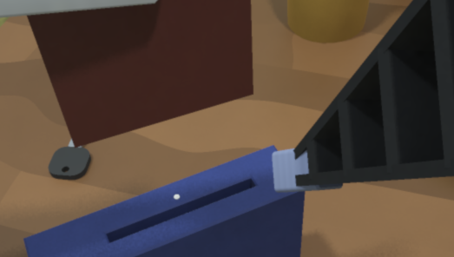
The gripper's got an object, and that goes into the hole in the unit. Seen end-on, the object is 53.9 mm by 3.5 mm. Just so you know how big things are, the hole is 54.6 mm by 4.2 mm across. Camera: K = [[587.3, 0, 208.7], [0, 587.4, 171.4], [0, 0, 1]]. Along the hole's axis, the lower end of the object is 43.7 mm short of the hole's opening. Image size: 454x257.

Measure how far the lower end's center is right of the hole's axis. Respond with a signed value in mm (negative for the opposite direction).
-0.3

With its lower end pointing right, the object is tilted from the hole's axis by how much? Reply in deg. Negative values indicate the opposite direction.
0

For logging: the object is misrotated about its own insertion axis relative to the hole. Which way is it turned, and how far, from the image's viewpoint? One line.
clockwise 4 degrees

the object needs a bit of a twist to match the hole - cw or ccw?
ccw

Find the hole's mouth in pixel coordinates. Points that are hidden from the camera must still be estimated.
[182, 208]

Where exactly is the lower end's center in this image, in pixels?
[164, 117]

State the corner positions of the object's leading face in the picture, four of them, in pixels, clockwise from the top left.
[72, 140], [248, 87], [253, 94], [75, 148]

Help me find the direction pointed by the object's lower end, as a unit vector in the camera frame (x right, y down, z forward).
[0.08, 0.65, 0.75]

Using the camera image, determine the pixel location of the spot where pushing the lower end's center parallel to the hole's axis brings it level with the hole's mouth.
[181, 208]
